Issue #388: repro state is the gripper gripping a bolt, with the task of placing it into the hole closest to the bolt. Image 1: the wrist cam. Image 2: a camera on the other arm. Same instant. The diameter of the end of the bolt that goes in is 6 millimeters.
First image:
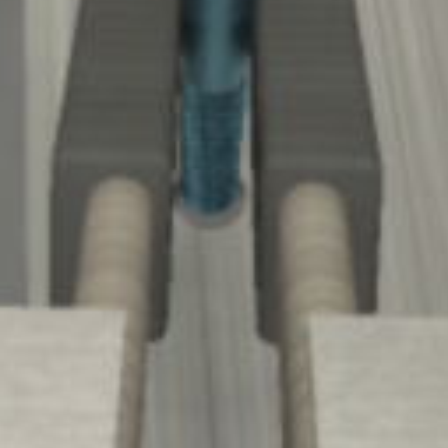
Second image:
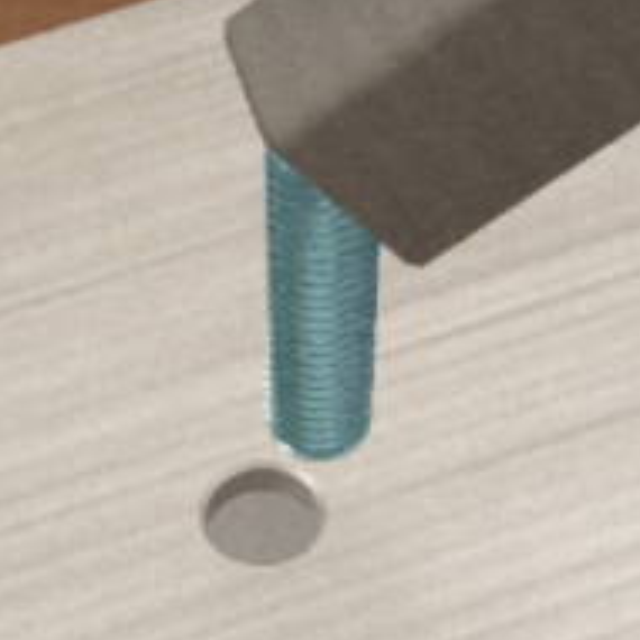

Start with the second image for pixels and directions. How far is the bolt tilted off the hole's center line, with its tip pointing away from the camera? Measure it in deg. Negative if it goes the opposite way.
0
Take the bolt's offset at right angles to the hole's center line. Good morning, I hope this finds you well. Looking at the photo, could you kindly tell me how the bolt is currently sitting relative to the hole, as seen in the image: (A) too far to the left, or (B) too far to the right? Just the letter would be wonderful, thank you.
B
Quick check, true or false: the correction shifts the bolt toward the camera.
True
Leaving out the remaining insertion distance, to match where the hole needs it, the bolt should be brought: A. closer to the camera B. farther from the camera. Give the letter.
A
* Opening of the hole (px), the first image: [210, 193]
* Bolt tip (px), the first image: [208, 187]
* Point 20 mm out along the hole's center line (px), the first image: [214, 94]
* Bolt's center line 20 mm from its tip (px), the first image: [213, 82]
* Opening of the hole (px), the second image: [262, 512]
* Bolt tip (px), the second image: [319, 421]
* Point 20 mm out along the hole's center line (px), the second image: [260, 295]
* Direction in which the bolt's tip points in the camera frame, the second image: [0.06, 0.51, 0.86]
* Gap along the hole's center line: 8.1 mm
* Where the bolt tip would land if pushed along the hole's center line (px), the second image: [317, 502]
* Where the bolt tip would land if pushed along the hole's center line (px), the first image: [206, 224]
